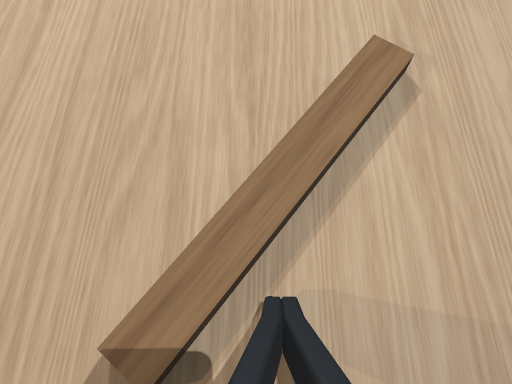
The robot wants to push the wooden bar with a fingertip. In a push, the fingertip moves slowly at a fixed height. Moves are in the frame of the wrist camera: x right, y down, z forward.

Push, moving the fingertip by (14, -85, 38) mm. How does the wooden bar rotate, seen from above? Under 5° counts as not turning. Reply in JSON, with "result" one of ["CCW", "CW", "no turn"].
{"result": "no turn"}

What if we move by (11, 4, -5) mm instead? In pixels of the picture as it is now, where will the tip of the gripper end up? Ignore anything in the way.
(303, 326)

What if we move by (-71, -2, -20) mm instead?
(135, 327)

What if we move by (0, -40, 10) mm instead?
(279, 239)
